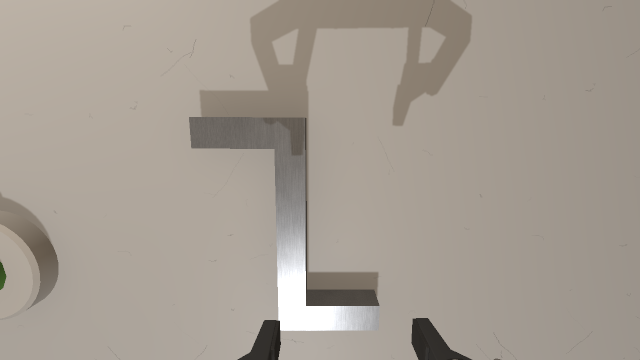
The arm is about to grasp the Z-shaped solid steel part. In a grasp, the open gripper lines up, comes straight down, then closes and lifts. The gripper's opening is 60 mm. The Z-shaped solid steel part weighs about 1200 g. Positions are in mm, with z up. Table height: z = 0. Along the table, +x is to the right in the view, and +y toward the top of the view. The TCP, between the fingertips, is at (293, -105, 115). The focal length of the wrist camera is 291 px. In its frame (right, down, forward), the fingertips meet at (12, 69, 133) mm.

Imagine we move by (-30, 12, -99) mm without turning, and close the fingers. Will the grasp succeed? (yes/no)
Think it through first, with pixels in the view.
Open fingertips: (257, 228) and (334, 227)
Their height above the table: 16 mm
Way in: clear.
The fingers overlap it by 8 mm from their tips.
Width at the pads: 21 mm
Once gripped, the pads press on it head-on.
Weight: about 1200 g
Center of mass: (292, 226), 0 mm horizontally from the middle of where it's gripped
The pads can hold that.
Answer: yes

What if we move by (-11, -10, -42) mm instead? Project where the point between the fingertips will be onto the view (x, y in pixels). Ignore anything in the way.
(320, 296)

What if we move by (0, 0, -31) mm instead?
(340, 292)

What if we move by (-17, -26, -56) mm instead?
(311, 305)

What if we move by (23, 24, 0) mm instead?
(399, 282)
